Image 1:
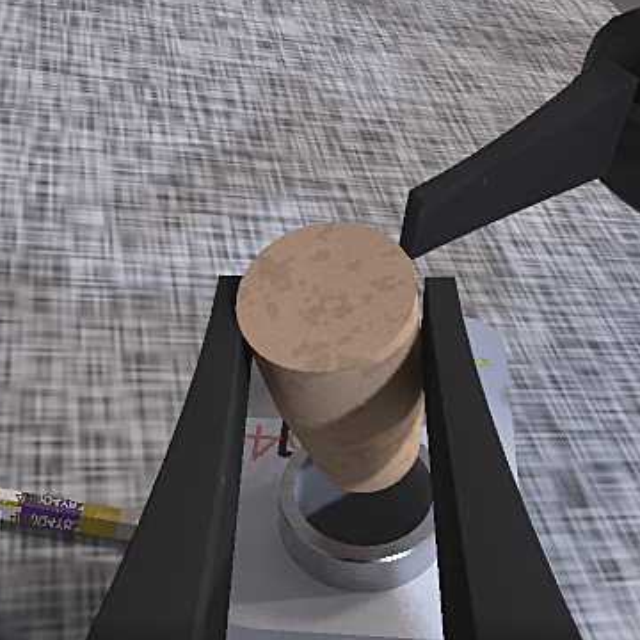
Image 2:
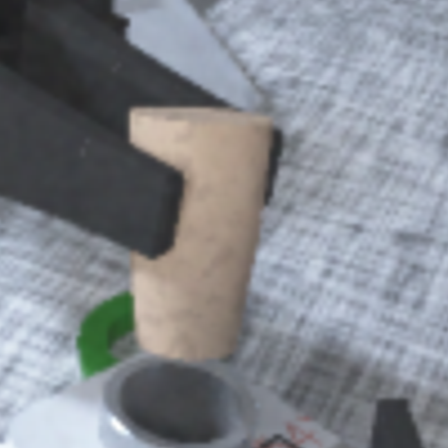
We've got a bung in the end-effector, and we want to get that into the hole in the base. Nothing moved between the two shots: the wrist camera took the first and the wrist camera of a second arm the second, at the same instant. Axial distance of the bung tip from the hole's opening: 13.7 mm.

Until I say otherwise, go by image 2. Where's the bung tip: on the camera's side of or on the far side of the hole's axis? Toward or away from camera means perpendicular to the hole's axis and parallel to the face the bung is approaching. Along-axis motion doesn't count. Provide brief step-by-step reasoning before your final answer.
Image 2: tip at (186, 343), hole at (181, 401)
Image 1: tip at (365, 440), hole at (363, 487)
Let g be the gap along the axis, d the offset away from image 2's camera, and s the offset to the right in image 2
s ≈ -1.3 mm
In image 2 it looks 11.3 mm out along the axis: 0.79 g + 0.61 d = 11.3
In image 1 it looks 7.7 mm out along the axis: 0.65 g - 0.43 d + 0.63 s = 7.7
Solving: g = 13.7 mm, d = 0.8 mm
So: far side
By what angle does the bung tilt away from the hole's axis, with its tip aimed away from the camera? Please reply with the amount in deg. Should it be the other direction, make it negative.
-15
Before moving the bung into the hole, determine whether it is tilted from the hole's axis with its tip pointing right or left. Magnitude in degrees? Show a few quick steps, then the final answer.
Tip at (186, 343)
30 mm back along its center line: (196, 189)
If it were straight, that would be at (214, 205)
The difference has a component of 21.0 px left
At about 5.52 px/mm, that's 21.0 / 5.52 = 3.8 mm
Its tail end leans asin(3.8 / 30) = 7° that way, so its tip points right
So: right, 7°
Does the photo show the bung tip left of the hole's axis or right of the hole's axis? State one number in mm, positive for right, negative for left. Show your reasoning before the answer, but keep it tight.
Tip at (186, 343), hole at (181, 401)
Gap along the axis ≈ 13.7 mm
Pushed straight in, it lands at (175, 398)
Its miss has a component of 6.4 px left
Scale that way ≈ 5.02 px/mm
Offset = 6.4 / 5.02 = 1.3 mm
So: -1.3
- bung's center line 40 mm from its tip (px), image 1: (329, 307)
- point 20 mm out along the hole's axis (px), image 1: (366, 407)
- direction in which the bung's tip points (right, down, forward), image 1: [0.14, 0.69, 0.71]
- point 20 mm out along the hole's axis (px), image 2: (198, 319)
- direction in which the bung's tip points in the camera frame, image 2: [-0.06, 0.97, 0.25]
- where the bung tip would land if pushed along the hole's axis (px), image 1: (364, 493)
